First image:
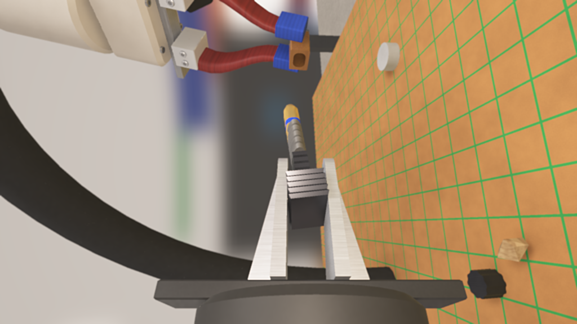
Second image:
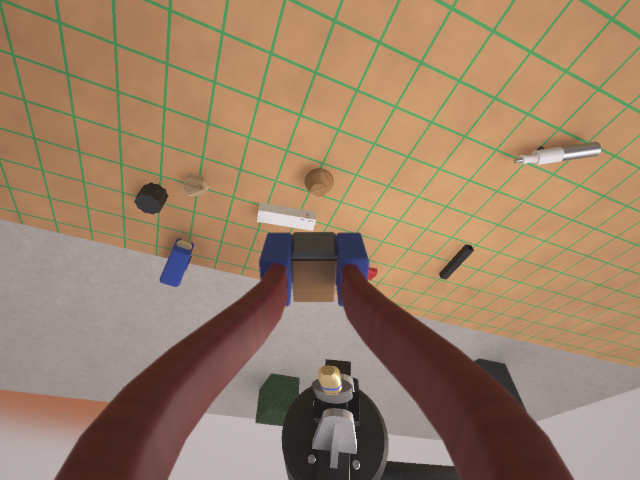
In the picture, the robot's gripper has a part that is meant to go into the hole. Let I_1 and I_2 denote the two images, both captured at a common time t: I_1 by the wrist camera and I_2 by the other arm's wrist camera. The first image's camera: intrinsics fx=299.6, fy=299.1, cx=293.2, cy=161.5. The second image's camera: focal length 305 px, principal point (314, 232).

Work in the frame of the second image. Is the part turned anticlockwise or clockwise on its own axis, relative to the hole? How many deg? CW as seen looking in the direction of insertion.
6° anticlockwise
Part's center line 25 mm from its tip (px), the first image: (295, 141)
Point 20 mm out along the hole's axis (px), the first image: (299, 81)
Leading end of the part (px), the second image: (327, 370)
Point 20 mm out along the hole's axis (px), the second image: (314, 320)
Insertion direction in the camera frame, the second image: [0.00, -0.78, -0.62]
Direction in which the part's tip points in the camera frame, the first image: [-0.12, -0.76, 0.64]
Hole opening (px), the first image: (299, 60)
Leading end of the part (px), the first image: (289, 108)
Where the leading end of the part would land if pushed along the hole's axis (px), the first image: (290, 51)
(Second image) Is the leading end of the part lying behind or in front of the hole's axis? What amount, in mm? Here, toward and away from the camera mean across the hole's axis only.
6.1 mm in front
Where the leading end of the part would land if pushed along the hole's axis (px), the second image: (331, 302)
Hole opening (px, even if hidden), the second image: (314, 289)
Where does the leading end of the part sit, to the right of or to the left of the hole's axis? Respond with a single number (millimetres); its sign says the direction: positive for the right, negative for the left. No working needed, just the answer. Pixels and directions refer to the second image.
6.7
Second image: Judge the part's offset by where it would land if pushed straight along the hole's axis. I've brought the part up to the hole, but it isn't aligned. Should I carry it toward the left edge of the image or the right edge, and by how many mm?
The left edge, 6.7 mm
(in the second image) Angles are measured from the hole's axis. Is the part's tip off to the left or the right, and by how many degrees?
The left, 7°
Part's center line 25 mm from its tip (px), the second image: (332, 388)
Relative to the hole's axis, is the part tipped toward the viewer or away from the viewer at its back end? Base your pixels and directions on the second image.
Away
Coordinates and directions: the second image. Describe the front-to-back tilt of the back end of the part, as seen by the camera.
Leaning away from the camera
